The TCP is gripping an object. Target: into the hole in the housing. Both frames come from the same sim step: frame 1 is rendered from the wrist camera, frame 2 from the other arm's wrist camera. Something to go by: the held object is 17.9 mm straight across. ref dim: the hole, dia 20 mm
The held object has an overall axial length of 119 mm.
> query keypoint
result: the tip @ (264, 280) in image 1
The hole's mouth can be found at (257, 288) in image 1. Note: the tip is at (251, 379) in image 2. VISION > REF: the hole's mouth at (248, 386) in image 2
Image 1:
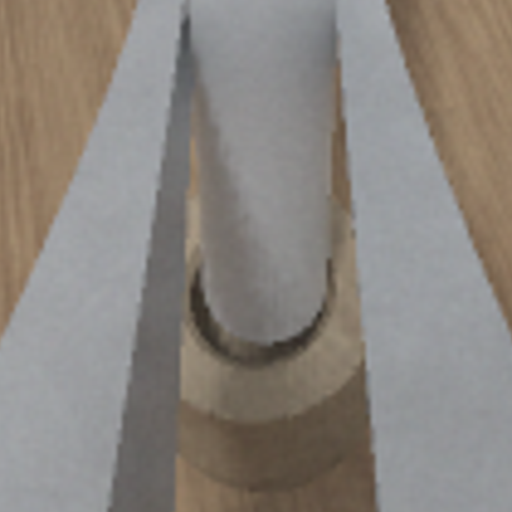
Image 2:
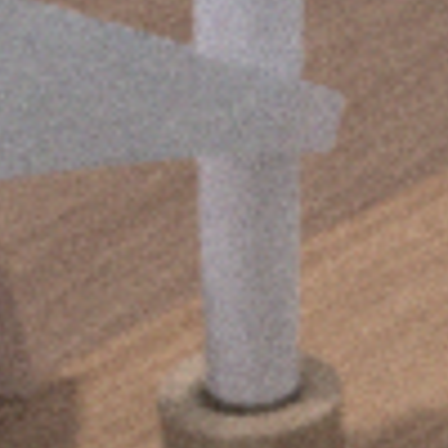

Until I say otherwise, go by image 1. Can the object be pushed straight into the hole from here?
No. Tilt the object's top 3° left, pivoting on its tip. Shift the object 1.2 mm left. Then slide it straight in.
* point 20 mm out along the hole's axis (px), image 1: (247, 211)
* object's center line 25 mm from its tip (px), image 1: (264, 180)
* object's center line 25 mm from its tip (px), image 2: (250, 262)
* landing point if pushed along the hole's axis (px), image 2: (252, 389)
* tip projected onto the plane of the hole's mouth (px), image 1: (265, 288)

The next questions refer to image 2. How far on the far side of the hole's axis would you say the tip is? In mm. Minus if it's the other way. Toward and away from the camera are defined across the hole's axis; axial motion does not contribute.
-1.1
